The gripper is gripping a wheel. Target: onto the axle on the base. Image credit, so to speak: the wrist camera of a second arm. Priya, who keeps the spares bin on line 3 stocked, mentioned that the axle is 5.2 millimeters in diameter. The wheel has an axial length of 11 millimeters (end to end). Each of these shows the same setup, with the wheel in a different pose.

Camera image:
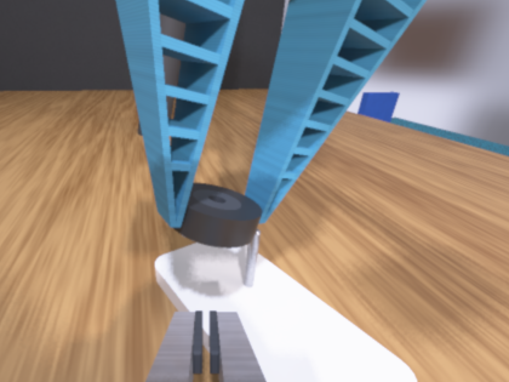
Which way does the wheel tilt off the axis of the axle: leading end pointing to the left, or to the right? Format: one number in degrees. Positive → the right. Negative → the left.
-11

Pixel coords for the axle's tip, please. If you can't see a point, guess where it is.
(255, 229)

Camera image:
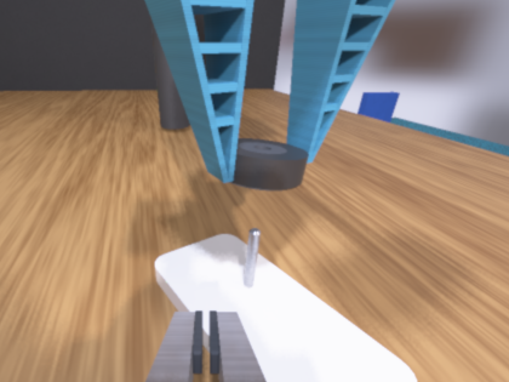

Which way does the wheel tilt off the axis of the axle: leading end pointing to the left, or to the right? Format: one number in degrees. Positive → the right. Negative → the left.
-3

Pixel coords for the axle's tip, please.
(255, 229)

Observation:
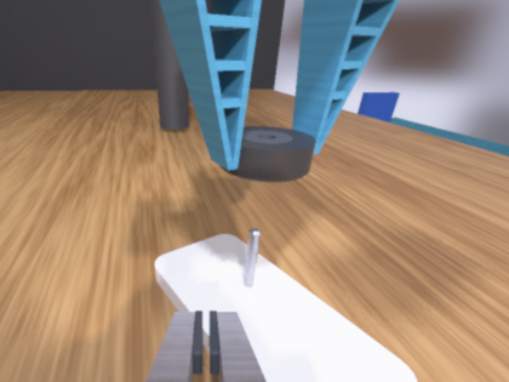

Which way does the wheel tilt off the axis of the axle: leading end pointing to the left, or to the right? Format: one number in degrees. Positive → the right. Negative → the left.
0

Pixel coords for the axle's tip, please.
(255, 229)

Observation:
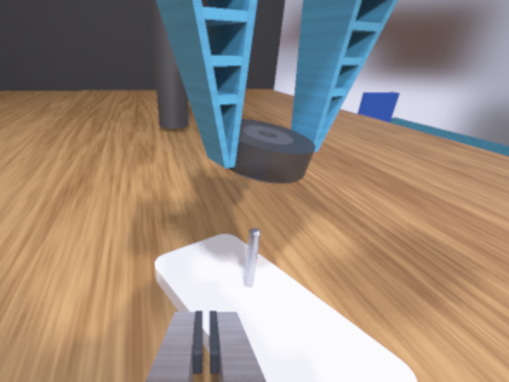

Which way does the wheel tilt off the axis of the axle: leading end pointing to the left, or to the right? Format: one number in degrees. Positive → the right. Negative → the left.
-9

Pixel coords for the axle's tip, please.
(255, 229)

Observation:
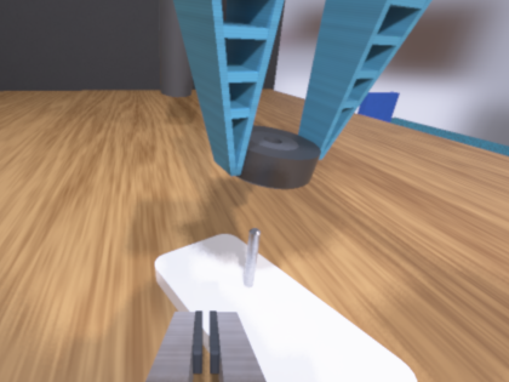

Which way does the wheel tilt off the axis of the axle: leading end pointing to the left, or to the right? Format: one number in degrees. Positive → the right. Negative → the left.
-8

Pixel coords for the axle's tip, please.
(255, 229)

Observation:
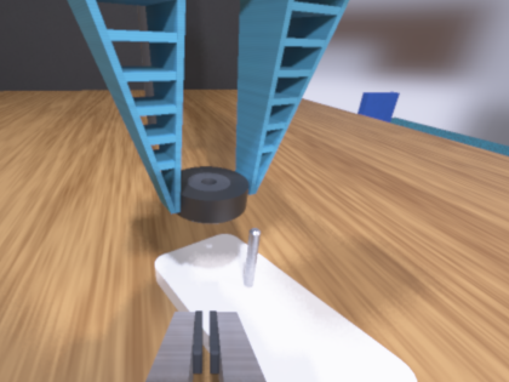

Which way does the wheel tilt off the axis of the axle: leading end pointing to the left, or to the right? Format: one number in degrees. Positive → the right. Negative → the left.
-1

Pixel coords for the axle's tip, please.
(255, 229)

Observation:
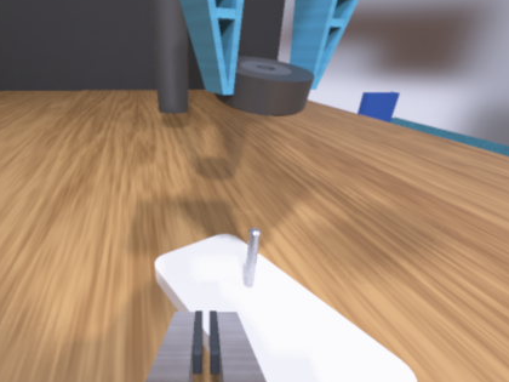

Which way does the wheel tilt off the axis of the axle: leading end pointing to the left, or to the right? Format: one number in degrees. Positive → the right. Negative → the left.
-7

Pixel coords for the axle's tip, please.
(255, 229)

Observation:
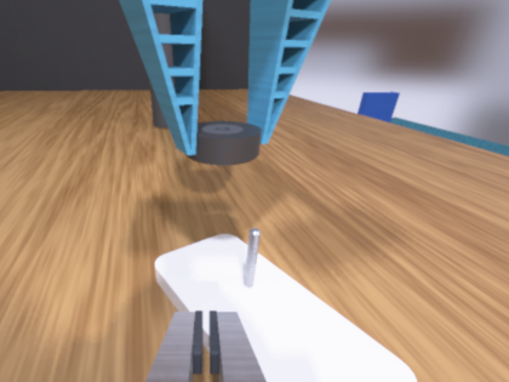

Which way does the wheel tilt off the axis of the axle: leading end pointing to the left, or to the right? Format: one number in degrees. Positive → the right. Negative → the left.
+1

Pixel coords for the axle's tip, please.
(255, 229)
